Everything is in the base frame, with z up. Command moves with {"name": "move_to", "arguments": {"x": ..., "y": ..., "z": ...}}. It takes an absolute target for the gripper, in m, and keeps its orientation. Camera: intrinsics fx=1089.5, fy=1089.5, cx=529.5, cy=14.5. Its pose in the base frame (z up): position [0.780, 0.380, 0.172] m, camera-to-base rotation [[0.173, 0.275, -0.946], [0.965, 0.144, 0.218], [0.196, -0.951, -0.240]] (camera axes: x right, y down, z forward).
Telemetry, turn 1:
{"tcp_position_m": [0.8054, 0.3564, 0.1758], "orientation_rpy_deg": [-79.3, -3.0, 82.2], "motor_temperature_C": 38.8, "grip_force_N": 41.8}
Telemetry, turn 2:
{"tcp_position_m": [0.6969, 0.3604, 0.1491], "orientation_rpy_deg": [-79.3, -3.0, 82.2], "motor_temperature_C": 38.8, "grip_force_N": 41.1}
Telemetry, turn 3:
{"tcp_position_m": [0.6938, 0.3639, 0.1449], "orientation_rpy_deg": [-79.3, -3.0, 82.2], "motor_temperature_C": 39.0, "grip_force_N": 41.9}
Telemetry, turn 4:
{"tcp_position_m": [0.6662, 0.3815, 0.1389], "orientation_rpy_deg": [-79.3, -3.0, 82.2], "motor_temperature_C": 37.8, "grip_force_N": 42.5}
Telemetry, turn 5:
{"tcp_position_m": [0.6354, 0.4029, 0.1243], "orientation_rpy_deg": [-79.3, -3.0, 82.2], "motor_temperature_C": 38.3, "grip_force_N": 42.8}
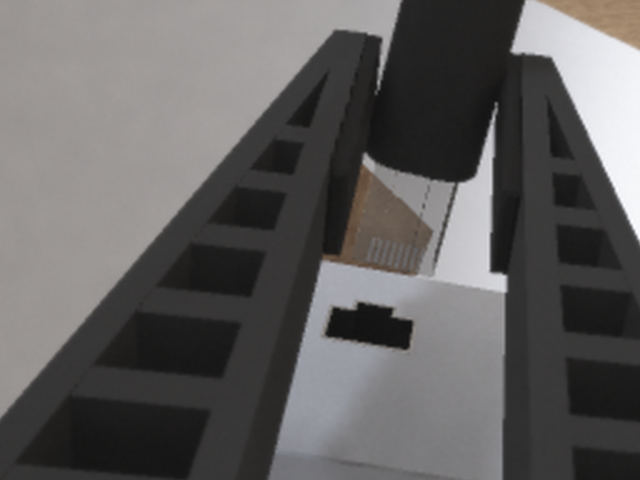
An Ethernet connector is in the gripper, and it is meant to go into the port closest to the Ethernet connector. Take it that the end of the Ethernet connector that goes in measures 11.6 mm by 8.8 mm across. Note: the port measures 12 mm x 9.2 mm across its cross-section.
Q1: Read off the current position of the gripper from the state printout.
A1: [0.6354, 0.4029, 0.1243]
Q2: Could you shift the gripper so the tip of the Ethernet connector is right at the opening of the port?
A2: {"name": "move_to", "arguments": {"x": 0.6357, "y": 0.4014, "z": 0.1133}}
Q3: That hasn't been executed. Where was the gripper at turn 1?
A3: [0.8054, 0.3564, 0.1758]
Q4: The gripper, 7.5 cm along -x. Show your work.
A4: Now at [0.6354, 0.4029, 0.1243]
Move by [-0.0750, 0.0000, 0.0000]
x: 0.6354 - 0.0750 = 0.5604
y: 0.4029 + 0.0000 = 0.4029
z: 0.1243 + 0.0000 = 0.1243
=> {"name": "move_to", "arguments": {"x": 0.5604, "y": 0.4029, "z": 0.1243}}
